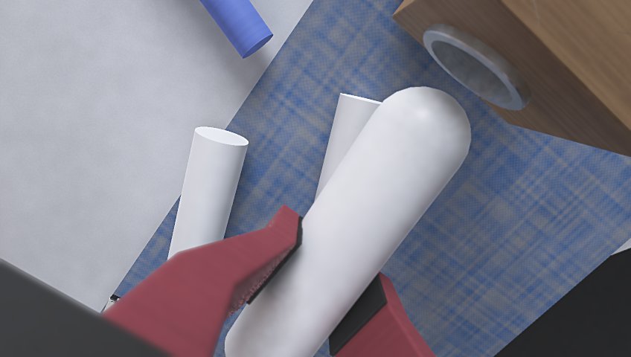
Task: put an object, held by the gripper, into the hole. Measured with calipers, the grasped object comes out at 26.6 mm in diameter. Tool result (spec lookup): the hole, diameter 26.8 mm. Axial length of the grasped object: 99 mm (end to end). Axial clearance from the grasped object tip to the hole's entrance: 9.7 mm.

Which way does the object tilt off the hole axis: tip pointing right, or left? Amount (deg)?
5.9 deg left

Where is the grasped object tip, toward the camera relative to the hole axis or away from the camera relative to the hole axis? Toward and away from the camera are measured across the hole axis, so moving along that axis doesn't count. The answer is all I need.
Toward

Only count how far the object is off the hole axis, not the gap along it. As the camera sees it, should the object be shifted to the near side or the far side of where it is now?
the far side

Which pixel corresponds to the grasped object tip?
(447, 95)

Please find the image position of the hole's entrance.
(469, 72)

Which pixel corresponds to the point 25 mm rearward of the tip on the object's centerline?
(390, 174)

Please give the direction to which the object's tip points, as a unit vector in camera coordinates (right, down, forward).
[0.53, -0.81, -0.25]

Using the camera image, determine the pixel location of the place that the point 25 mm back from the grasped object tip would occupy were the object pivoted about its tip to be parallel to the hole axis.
(382, 168)

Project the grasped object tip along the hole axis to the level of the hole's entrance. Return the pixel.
(474, 64)

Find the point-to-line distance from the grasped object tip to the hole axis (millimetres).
9

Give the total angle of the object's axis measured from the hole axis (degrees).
6.2
